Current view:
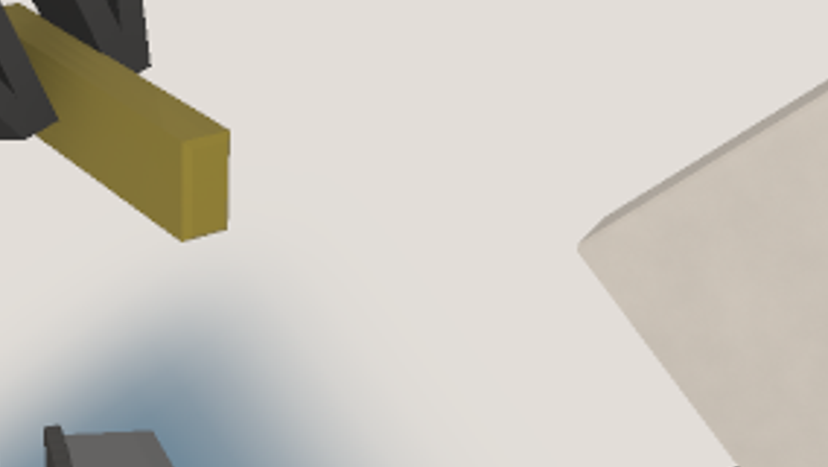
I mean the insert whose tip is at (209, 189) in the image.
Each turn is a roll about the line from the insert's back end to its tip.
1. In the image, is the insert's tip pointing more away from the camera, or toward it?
toward
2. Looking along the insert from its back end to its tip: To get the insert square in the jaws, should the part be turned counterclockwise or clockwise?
clockwise
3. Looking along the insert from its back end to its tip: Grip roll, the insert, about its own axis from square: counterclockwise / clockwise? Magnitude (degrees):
counterclockwise, 18 degrees
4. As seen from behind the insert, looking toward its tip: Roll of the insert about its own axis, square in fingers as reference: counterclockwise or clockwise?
counterclockwise
